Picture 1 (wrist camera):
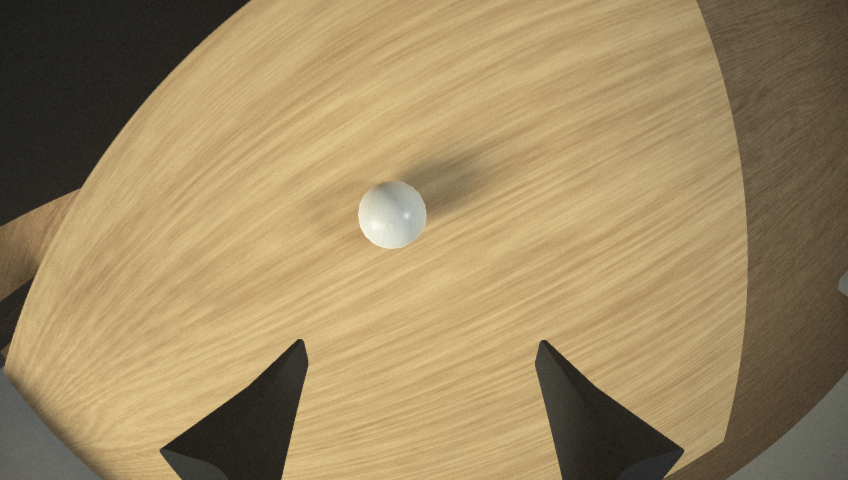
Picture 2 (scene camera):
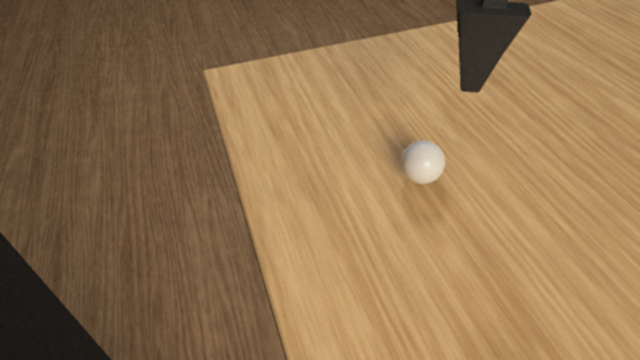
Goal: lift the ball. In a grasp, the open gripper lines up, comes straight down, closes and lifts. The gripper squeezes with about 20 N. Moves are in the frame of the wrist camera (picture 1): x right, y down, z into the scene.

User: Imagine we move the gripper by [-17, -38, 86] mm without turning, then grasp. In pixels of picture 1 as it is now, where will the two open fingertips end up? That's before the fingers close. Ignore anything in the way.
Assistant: [323, 247] and [467, 248]

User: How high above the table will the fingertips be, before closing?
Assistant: 24 mm

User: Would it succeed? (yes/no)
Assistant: no
